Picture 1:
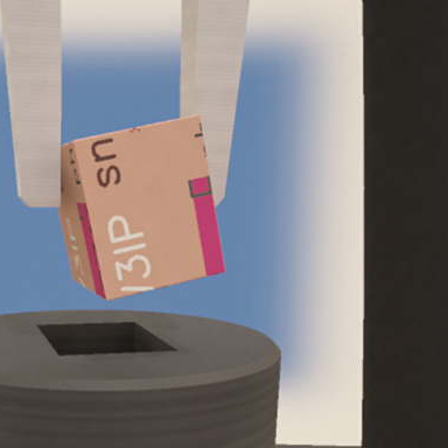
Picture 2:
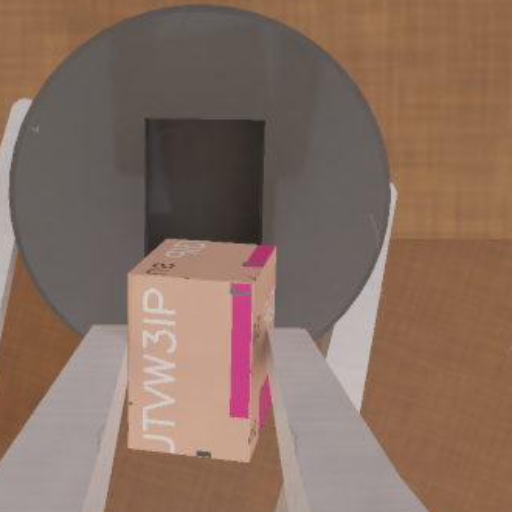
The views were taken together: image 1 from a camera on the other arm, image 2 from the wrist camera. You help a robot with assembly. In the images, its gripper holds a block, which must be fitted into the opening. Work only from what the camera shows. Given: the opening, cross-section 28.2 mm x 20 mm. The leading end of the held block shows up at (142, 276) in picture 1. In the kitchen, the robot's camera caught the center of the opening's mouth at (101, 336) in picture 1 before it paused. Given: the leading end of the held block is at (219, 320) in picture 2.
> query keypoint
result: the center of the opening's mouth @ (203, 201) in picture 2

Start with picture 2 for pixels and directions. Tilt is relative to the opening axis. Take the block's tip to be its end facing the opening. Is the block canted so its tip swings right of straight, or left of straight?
Right

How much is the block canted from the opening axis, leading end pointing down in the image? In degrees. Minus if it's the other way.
0

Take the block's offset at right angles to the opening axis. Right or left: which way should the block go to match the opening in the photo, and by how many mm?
Left, 3 mm

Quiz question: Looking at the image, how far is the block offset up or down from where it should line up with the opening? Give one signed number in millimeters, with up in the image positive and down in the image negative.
-17 mm

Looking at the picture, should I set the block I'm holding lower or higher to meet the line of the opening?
higher
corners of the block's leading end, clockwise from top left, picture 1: (73, 280), (169, 257), (225, 272), (106, 301)
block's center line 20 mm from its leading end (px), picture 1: (116, 146)
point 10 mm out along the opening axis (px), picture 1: (101, 281)
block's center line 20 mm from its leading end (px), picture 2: (191, 364)
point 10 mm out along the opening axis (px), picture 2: (203, 214)
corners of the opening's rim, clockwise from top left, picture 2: (145, 118), (265, 120), (260, 283), (144, 281)
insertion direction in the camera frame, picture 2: [0.02, -0.18, 0.98]
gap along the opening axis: 13 mm
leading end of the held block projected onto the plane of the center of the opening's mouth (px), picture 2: (218, 297)
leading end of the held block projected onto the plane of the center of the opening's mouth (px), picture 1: (140, 356)

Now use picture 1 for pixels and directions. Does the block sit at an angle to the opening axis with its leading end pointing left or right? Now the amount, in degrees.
right, 12 deg

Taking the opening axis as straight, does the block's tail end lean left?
yes

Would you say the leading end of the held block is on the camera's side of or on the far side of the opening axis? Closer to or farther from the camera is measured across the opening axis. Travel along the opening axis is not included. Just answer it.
camera's side

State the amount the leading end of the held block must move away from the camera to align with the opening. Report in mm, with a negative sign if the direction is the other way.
16
